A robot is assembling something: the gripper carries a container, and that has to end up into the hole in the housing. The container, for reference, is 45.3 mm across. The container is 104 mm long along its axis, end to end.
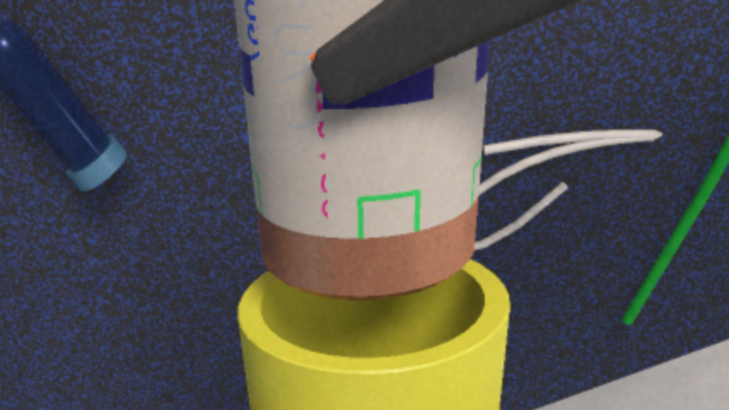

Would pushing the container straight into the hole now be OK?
Yes. It's lined up and straight, so guide it straight in.
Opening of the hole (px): [371, 298]
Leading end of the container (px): [366, 254]
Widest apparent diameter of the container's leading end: 192 px
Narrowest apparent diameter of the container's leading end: 83 px
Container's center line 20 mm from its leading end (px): [365, 161]
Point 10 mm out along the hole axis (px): [370, 257]
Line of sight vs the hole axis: 62°
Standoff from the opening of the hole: 10.7 mm
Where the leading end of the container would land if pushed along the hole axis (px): [367, 299]
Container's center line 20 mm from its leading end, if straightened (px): [364, 161]
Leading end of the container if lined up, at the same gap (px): [370, 254]
